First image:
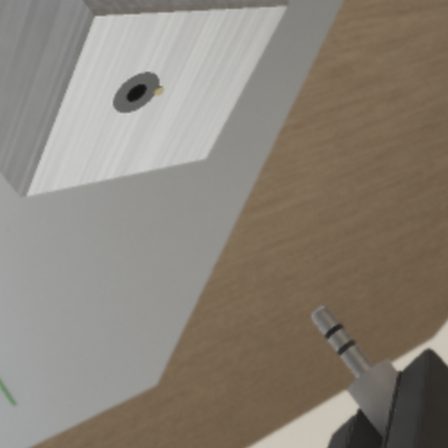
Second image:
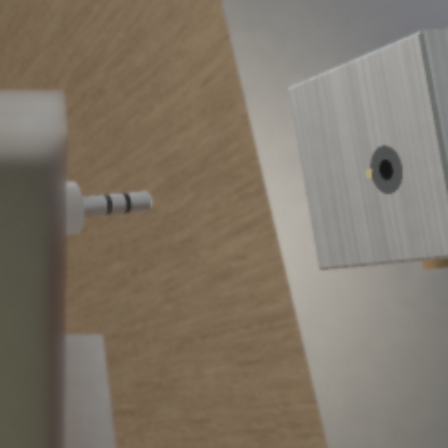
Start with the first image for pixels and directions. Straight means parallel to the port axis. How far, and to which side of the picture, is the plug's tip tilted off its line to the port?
2.2° to the right
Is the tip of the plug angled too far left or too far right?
Too far right
